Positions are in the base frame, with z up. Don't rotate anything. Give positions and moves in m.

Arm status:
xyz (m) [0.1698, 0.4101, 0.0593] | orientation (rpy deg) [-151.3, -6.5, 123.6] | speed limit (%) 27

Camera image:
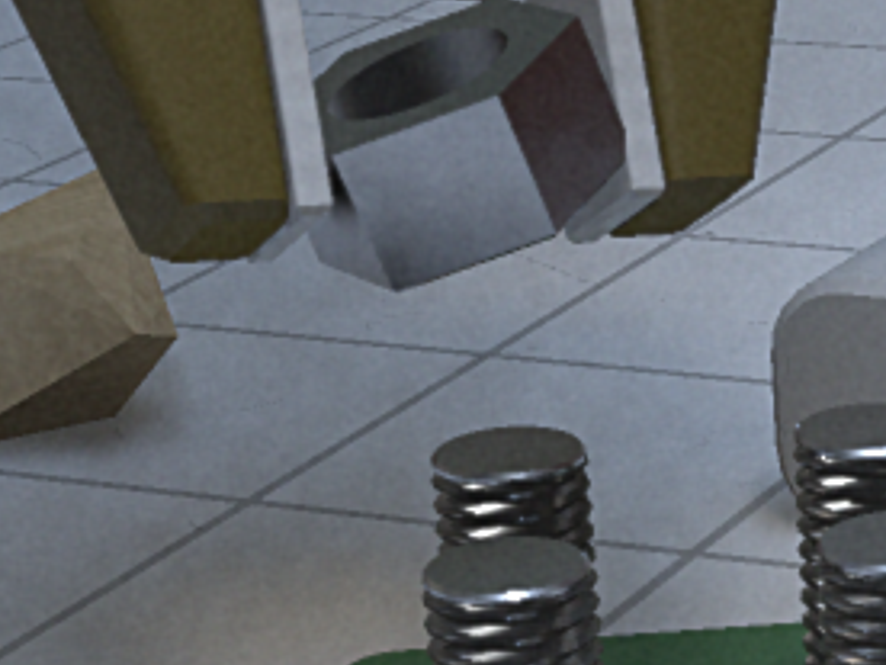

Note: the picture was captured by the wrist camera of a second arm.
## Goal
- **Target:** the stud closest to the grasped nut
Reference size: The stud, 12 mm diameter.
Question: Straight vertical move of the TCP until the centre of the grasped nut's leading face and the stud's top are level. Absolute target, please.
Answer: [0.1698, 0.4101, 0.0348]
